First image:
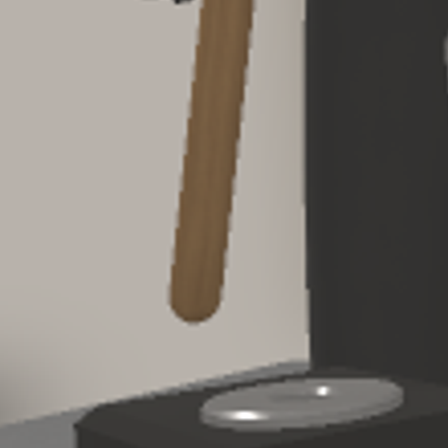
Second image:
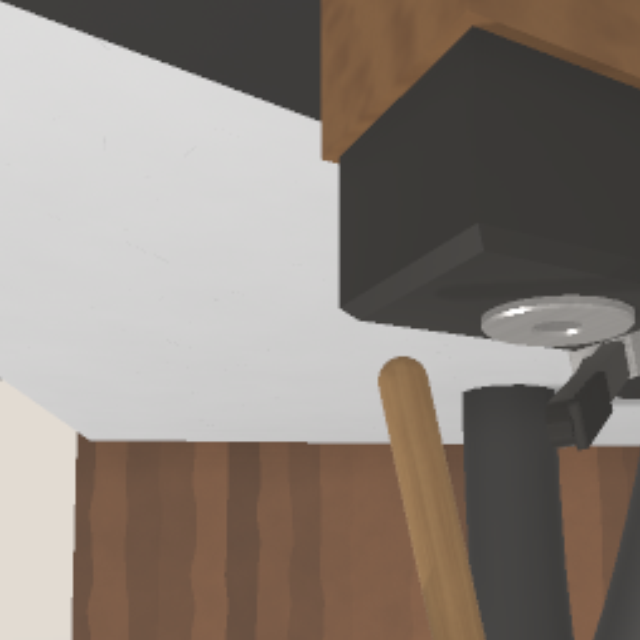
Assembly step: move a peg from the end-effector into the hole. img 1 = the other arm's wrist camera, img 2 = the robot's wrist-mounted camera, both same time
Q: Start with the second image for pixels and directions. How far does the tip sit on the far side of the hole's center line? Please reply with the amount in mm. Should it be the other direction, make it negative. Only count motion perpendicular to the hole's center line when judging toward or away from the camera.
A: -11
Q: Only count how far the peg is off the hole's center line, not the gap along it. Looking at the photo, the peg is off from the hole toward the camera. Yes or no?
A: Yes
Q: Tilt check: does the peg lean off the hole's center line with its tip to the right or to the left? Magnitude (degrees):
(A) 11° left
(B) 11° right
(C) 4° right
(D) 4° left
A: A
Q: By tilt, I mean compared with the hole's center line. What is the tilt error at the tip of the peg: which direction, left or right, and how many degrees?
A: Left, 11°
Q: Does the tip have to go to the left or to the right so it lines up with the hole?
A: Right
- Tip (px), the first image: [192, 322]
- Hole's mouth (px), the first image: [302, 394]
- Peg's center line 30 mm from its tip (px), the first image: [223, 48]
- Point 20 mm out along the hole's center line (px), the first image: [290, 188]
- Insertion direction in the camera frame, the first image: [0.07, 1.00, -0.06]
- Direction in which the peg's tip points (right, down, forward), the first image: [-0.11, 0.99, 0.01]
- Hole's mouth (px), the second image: [558, 328]
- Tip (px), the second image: [398, 357]
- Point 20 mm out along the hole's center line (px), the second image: [563, 485]
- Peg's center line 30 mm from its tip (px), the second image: [454, 619]
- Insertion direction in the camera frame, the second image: [-0.02, -0.99, 0.10]
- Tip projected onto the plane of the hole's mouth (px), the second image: [397, 308]
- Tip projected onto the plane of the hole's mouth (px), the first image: [195, 376]
